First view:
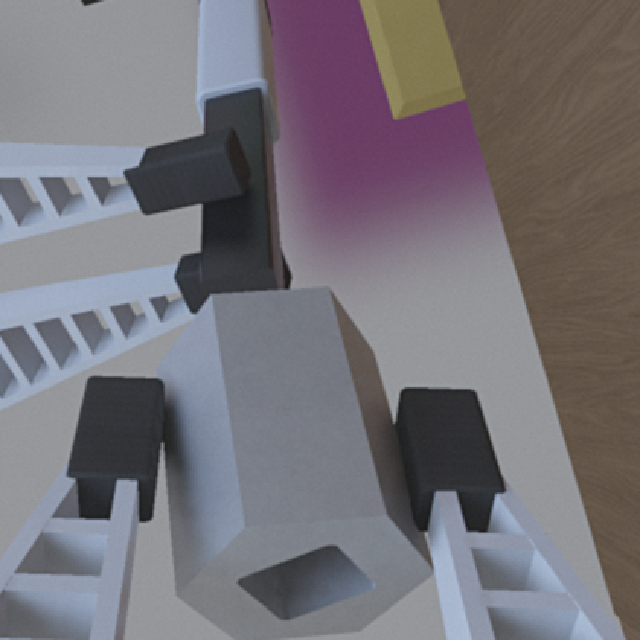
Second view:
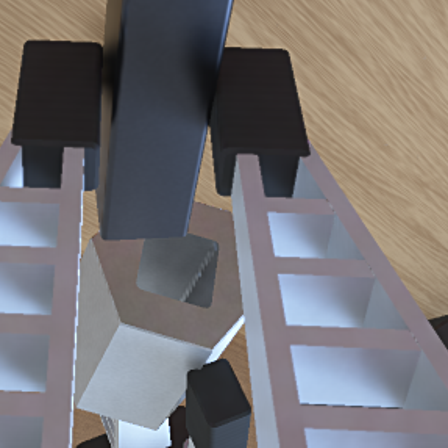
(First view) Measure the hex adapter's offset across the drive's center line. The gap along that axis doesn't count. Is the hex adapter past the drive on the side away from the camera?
No
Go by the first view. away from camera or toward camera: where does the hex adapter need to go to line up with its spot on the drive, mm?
away from camera, 10.1 mm
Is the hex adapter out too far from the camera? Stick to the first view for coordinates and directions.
No
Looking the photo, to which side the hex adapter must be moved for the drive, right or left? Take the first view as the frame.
Left
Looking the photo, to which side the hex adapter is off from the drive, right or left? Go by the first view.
Right
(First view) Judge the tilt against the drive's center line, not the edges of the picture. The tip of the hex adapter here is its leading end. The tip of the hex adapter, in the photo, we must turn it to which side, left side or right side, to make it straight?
right
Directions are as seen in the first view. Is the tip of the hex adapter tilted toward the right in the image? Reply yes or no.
no
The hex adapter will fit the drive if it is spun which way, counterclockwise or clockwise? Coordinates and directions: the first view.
clockwise
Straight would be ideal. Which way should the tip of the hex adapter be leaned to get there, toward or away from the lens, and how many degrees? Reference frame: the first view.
Away from the lens, 8°
